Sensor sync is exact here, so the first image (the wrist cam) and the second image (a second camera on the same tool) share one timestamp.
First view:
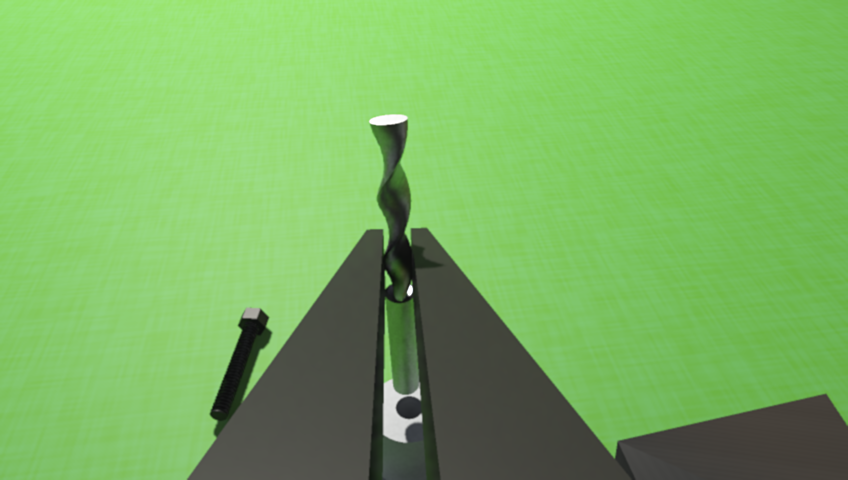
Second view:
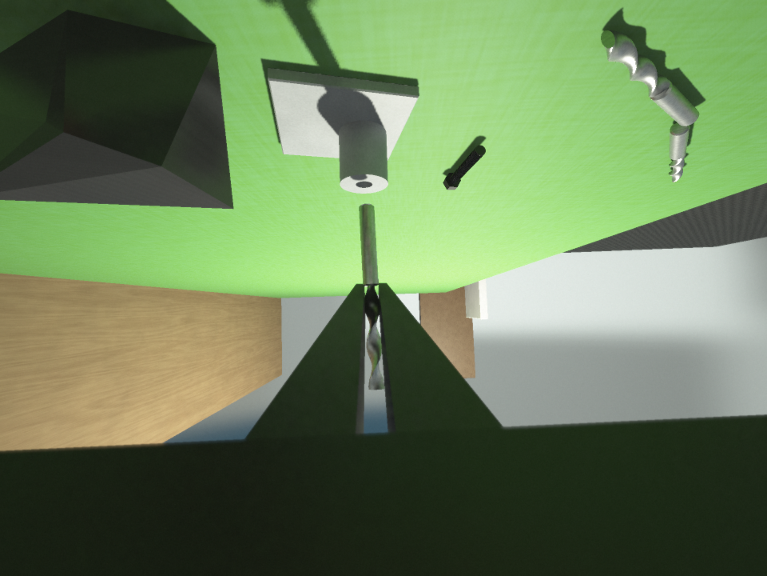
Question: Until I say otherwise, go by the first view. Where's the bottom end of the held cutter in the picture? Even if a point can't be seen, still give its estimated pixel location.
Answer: (406, 385)

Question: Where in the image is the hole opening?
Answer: (409, 407)

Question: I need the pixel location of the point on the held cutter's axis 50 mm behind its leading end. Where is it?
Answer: (394, 215)

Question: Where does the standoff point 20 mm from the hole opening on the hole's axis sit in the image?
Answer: (408, 352)

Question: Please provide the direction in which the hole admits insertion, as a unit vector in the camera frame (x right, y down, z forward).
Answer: [0.00, 0.77, 0.64]

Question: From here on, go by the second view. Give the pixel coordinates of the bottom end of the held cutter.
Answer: (366, 205)

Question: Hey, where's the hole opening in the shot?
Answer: (364, 184)

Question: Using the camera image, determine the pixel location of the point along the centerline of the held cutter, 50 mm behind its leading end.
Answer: (373, 336)

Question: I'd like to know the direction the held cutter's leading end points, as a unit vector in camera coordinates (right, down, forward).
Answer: [-0.06, -1.00, 0.08]

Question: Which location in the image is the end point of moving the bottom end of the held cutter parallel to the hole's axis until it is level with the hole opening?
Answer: (365, 184)

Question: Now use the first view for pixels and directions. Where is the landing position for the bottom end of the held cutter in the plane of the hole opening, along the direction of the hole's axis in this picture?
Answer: (406, 407)

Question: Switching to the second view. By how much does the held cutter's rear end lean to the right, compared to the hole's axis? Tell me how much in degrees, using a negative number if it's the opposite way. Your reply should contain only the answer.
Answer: 1.5

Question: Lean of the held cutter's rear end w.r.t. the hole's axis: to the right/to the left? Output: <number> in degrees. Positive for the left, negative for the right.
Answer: -1.5

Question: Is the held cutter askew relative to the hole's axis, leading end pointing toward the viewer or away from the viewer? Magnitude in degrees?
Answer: away, 0.8°

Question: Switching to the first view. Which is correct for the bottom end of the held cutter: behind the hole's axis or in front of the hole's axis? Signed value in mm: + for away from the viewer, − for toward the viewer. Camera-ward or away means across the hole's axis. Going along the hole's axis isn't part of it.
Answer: 0

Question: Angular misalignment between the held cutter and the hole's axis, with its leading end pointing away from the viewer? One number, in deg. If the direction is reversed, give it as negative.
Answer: 0.9
